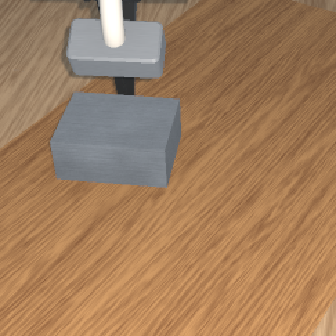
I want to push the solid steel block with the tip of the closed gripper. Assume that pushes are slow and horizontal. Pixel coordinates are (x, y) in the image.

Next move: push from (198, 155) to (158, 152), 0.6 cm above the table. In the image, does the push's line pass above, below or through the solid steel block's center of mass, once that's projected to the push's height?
Through it

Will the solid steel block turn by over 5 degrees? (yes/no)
no
